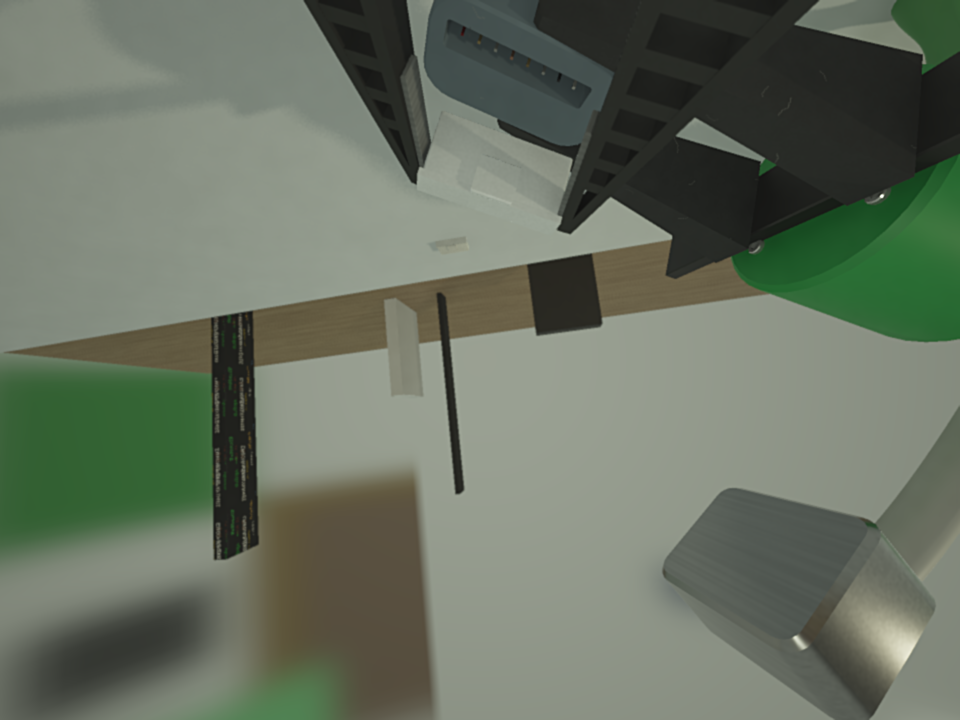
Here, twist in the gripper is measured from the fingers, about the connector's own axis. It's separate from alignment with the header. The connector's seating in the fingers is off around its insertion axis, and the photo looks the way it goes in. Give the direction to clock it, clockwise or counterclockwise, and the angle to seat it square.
counterclockwise, 11°

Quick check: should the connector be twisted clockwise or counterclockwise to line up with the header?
clockwise

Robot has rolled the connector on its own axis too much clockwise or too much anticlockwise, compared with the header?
anticlockwise

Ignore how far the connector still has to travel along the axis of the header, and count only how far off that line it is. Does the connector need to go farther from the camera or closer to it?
Closer to the camera, by 13.0 mm.

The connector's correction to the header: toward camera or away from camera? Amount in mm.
Toward camera, 13.0 mm.
